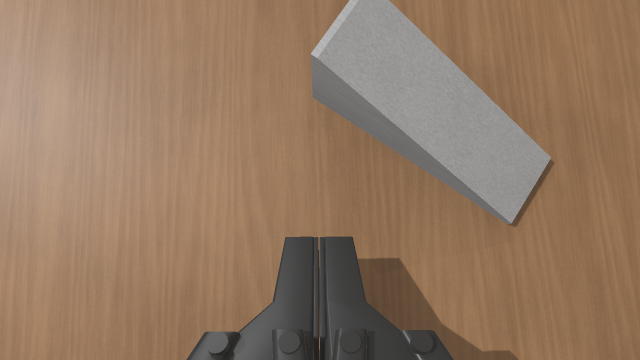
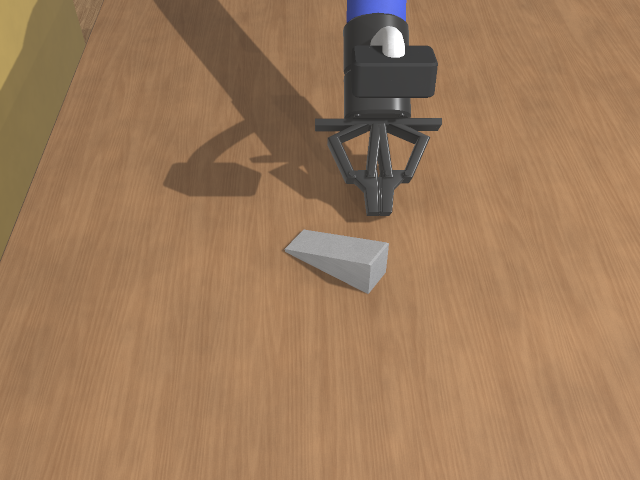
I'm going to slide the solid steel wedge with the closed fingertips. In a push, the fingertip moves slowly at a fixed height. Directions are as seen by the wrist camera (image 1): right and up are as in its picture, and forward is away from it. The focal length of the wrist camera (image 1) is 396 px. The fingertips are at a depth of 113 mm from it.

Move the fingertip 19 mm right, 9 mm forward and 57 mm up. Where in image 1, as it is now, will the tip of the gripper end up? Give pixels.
(379, 65)

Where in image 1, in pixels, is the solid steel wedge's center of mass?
(408, 99)

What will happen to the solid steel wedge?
It slides, and turns clockwise by about 30° (seen from above).
